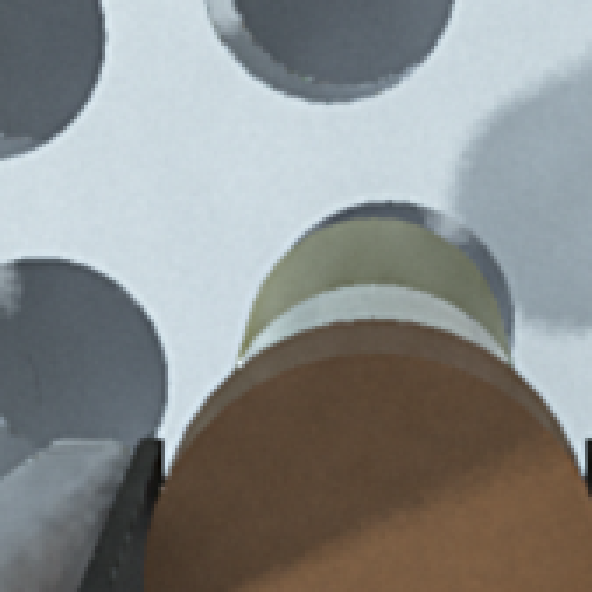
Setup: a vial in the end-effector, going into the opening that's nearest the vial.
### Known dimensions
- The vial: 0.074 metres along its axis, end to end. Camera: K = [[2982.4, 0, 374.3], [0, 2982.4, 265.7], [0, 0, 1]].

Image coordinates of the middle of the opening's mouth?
(389, 326)

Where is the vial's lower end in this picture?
(374, 344)

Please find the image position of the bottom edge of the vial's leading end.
(374, 459)

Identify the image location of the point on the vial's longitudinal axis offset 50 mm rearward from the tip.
(374, 482)

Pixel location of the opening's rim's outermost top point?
(389, 200)

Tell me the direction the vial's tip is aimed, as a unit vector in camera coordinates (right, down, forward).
[0.00, -0.13, 0.99]

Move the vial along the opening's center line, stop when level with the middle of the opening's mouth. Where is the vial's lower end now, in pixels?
(386, 312)

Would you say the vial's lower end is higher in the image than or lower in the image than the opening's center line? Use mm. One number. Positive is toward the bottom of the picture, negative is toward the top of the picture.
-1.1

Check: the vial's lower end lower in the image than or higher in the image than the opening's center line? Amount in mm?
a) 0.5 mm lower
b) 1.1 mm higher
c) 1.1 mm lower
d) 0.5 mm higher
b

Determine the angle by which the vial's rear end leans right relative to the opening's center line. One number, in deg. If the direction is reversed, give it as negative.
+3

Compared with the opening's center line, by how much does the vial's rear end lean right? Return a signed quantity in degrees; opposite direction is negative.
+3

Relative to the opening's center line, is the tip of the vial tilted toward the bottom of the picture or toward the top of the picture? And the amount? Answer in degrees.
0°
